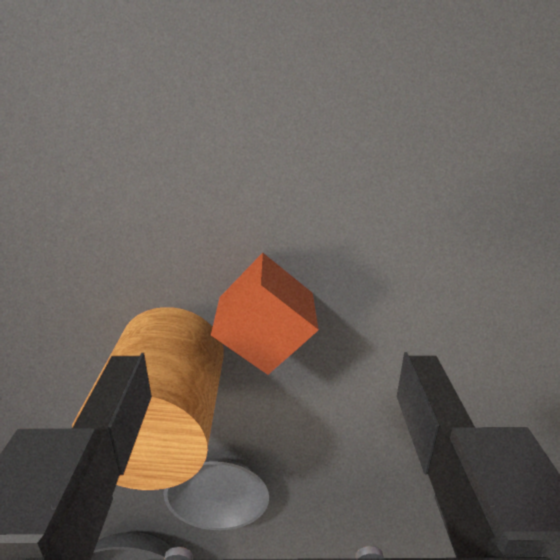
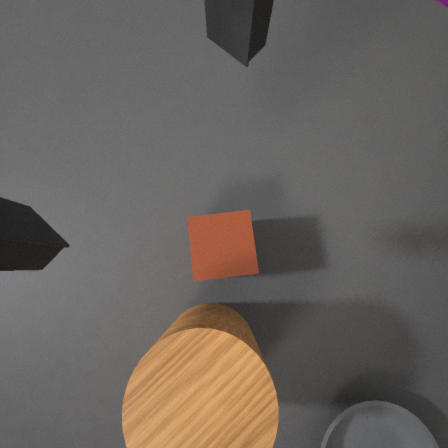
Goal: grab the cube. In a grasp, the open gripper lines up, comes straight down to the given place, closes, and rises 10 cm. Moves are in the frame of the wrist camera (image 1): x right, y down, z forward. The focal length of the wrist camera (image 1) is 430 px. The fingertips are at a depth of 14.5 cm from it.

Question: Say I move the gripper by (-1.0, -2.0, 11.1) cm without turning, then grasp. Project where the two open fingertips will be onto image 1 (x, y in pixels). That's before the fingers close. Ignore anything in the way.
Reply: (188, 299) and (330, 299)

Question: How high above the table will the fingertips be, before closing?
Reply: 1.8 cm

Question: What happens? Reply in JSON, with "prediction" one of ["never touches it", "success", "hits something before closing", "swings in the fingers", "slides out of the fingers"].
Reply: {"prediction": "success"}

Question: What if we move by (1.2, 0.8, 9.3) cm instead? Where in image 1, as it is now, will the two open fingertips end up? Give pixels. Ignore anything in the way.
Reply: (222, 351) and (375, 351)

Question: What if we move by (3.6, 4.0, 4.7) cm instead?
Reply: (261, 440) and (450, 440)
